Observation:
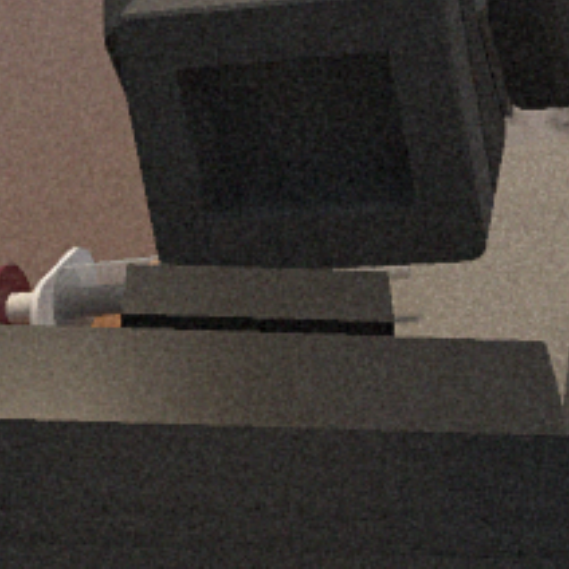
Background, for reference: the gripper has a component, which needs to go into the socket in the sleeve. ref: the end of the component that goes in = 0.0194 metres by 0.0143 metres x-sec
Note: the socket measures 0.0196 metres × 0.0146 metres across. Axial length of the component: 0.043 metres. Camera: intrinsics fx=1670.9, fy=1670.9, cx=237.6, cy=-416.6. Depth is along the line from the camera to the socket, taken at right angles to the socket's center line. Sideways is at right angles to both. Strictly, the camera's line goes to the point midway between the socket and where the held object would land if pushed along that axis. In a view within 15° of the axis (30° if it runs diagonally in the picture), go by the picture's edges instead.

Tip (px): (254, 316)
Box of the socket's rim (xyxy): [175, 50, 418, 221]
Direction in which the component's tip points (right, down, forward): [0.01, -0.21, 0.98]
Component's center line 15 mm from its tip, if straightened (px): (204, 438)
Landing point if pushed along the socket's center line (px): (305, 190)
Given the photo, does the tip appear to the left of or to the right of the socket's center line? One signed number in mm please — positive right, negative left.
2.6
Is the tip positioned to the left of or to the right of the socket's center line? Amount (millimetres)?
2.6 mm right
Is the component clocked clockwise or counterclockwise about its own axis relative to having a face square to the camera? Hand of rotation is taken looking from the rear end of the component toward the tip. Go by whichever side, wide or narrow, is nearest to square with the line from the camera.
Clockwise
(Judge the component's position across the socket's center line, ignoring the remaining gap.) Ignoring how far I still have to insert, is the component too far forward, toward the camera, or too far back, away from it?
It's too far back.
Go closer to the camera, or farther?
Closer.
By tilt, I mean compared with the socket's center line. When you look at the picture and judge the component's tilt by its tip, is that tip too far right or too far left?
The tip is too far left.
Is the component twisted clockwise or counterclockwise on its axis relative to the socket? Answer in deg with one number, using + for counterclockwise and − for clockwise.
-13
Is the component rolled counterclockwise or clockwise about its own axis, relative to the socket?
Clockwise
